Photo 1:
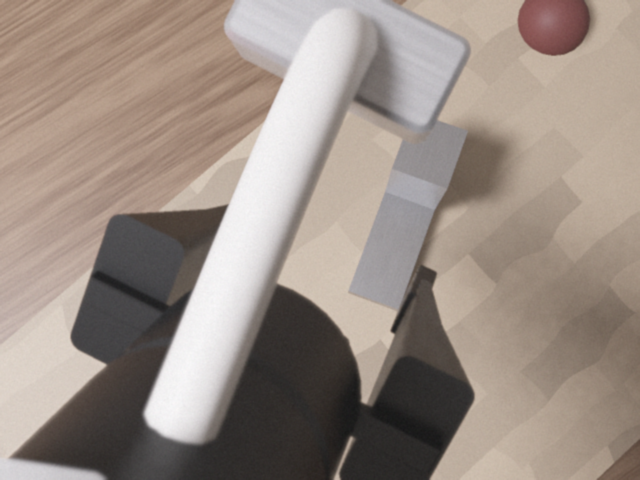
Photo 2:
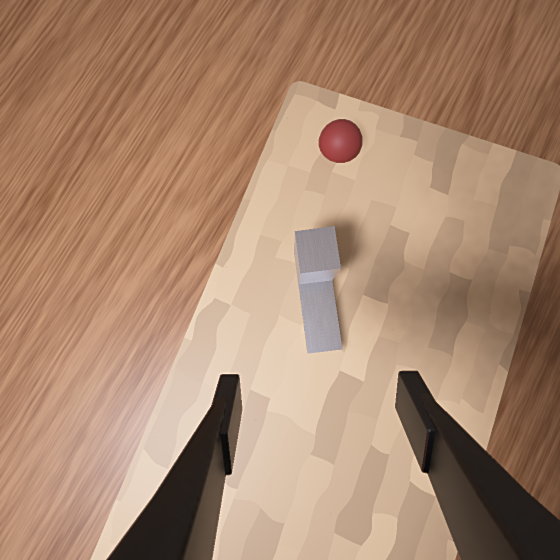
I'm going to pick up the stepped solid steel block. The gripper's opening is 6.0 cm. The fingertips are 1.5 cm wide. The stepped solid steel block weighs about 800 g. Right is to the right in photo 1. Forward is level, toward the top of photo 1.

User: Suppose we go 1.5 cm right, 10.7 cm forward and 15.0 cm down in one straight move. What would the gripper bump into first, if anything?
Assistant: The stepped solid steel block
